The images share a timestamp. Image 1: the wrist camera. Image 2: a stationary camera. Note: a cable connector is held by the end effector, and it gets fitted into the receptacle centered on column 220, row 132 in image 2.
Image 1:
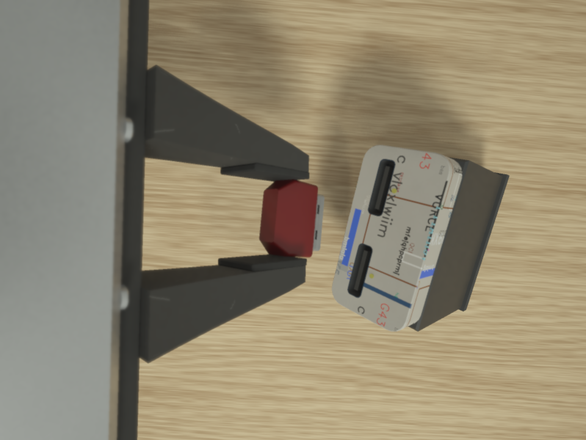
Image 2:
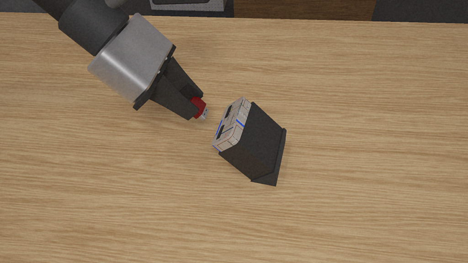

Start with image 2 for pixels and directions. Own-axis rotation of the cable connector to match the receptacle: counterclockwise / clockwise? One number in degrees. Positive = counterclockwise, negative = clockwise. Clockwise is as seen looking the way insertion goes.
-14
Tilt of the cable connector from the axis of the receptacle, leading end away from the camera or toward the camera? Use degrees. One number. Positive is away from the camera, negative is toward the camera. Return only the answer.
-5
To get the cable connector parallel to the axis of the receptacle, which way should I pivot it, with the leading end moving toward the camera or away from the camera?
away
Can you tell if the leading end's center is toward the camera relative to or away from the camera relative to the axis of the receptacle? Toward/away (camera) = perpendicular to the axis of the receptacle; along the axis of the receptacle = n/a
away
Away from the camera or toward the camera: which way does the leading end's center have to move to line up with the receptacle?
toward
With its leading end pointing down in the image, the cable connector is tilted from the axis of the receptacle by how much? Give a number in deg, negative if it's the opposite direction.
2
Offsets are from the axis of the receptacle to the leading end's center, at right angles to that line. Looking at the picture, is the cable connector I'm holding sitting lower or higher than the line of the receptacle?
higher
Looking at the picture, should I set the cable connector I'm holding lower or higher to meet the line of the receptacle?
lower
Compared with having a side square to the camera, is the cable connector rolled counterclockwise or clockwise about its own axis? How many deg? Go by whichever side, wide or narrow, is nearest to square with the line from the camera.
clockwise, 31°
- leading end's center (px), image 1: (316, 222)
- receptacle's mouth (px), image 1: (359, 270)
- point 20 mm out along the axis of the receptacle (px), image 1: (332, 275)
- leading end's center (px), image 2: (205, 115)
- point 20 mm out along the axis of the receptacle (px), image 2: (208, 121)
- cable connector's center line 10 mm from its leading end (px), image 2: (199, 110)
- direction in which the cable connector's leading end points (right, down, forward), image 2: [0.71, 0.64, 0.30]
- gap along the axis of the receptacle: 0.0210 m
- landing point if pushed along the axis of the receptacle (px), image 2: (218, 125)
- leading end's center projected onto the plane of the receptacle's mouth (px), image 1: (346, 223)
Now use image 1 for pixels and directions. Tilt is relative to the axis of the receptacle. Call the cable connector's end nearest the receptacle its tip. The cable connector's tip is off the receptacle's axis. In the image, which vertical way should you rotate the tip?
Up
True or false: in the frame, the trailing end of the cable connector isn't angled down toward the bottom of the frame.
True
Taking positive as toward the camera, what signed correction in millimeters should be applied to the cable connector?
+4.7 mm
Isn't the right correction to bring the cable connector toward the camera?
Yes
